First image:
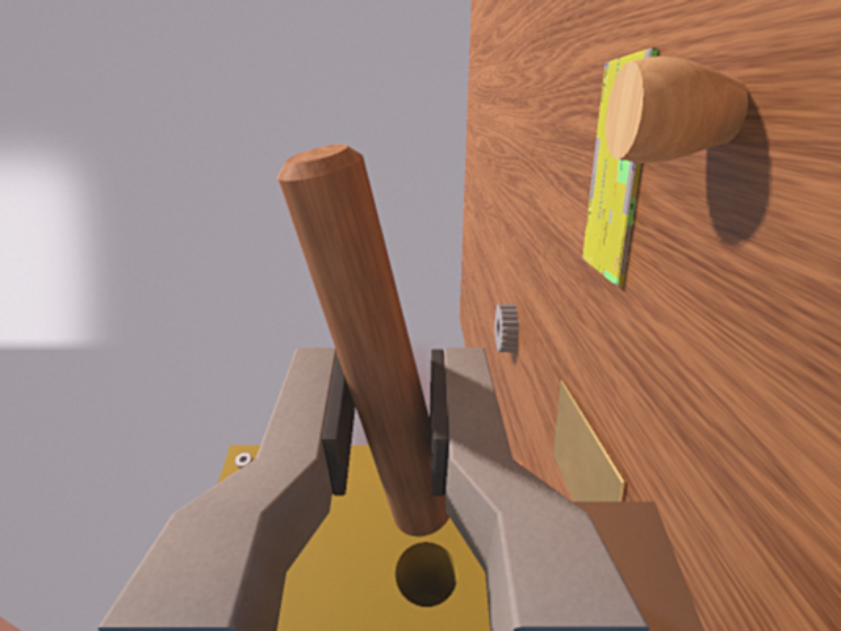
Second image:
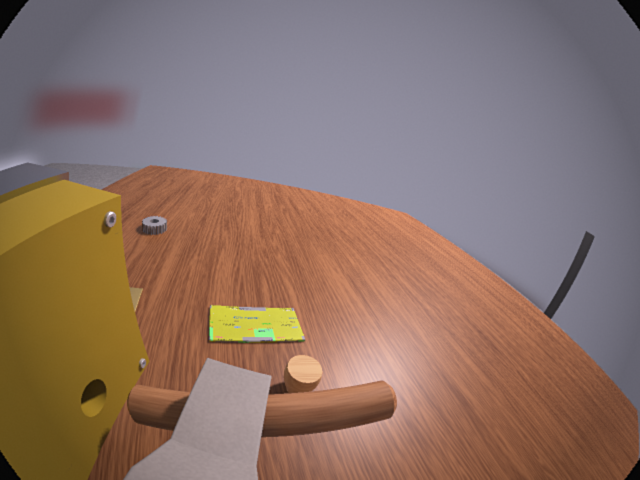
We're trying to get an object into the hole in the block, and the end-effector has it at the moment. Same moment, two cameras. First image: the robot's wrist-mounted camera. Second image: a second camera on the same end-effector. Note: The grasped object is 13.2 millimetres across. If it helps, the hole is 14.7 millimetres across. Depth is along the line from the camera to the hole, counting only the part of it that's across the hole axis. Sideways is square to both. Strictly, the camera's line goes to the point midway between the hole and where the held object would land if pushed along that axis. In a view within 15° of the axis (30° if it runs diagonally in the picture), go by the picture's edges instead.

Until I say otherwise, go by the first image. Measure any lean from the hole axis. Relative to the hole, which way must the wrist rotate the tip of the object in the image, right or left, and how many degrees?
Left, 12.3 degrees
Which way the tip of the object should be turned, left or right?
It should be turned to the left.
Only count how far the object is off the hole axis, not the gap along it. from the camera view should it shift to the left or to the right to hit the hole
to the right
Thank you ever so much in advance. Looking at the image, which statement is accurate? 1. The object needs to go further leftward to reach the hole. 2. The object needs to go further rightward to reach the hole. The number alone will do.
2
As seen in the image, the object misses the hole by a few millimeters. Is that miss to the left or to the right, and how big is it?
To the left, 0.9 mm
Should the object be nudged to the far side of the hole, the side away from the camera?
No
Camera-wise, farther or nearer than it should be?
Farther
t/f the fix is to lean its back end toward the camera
true
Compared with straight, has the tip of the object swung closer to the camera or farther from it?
closer
